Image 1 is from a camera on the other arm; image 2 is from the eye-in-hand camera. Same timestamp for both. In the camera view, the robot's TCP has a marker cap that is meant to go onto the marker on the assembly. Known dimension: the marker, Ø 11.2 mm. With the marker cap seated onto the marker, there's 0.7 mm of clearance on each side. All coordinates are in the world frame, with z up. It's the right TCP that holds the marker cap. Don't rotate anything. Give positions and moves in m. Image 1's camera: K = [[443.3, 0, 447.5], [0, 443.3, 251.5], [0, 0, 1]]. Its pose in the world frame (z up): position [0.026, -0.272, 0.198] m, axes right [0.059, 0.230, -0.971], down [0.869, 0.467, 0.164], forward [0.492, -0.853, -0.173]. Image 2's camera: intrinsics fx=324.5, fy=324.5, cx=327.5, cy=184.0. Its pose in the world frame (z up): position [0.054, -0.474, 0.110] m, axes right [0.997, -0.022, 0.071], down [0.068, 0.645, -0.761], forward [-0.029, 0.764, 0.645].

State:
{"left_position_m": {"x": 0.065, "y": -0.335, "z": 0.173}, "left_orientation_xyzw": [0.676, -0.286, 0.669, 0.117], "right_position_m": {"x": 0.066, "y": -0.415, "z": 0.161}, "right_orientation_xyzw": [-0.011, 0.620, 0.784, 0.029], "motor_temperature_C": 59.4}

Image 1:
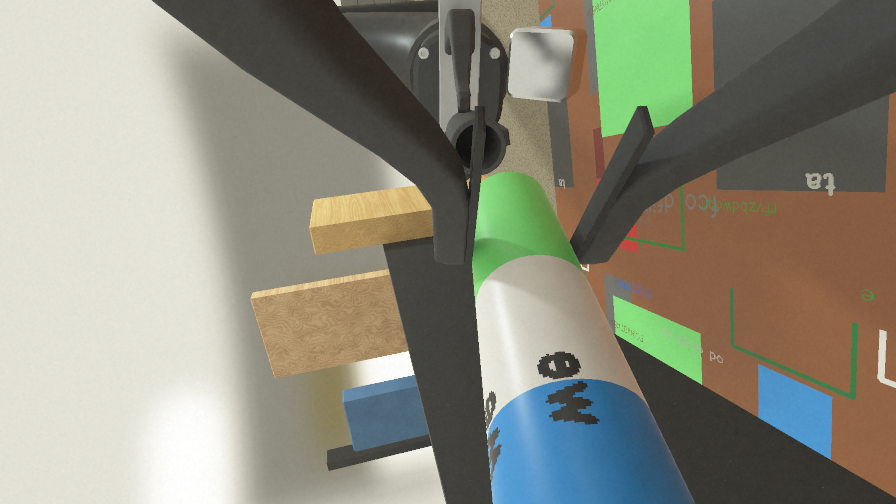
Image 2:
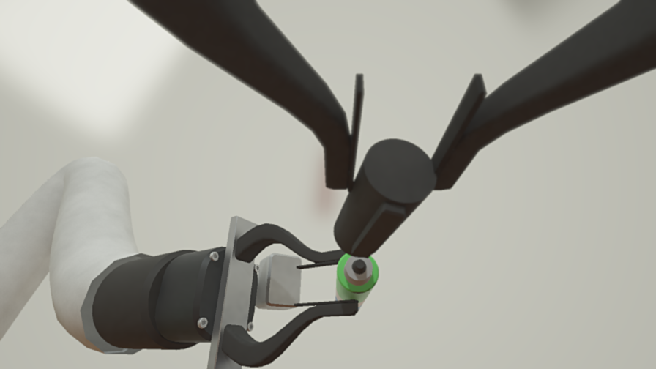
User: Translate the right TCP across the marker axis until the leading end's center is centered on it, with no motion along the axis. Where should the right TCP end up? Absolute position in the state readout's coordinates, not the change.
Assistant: {"x": 0.068, "y": -0.414, "z": 0.157}
